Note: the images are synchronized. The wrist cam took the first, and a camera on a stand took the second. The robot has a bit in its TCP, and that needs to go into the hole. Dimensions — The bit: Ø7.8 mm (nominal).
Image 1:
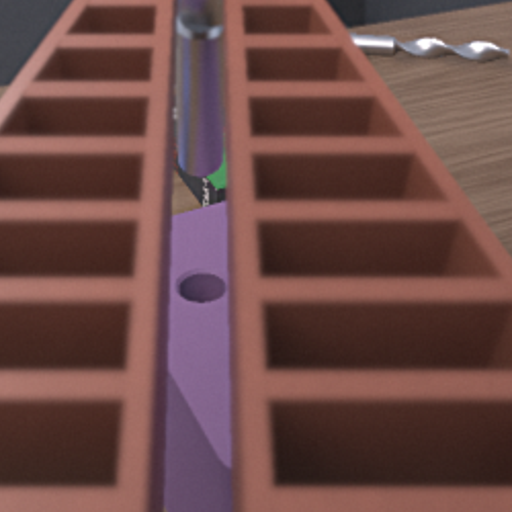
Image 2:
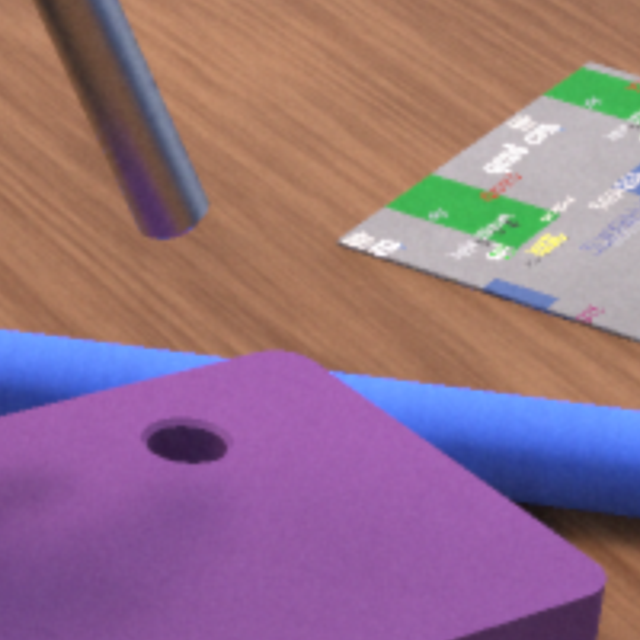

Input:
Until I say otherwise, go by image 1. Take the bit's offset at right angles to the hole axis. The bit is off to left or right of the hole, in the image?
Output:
Right

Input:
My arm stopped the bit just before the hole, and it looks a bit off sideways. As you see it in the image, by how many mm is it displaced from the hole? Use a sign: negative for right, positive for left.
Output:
-0.6 mm

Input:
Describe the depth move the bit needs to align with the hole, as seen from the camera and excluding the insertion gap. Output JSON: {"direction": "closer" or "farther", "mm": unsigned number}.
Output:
{"direction": "farther", "mm": 3.5}

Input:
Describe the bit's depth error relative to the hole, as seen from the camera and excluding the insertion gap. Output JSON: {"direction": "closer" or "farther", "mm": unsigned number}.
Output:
{"direction": "closer", "mm": 3.5}

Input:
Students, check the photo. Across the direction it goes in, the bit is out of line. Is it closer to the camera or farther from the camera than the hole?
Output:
Closer

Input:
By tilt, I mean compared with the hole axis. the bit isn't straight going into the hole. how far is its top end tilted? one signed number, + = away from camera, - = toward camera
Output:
-26°

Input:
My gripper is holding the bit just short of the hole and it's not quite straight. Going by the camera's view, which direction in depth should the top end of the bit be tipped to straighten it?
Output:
Away from the camera

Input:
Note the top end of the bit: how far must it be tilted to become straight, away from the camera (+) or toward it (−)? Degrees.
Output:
26°
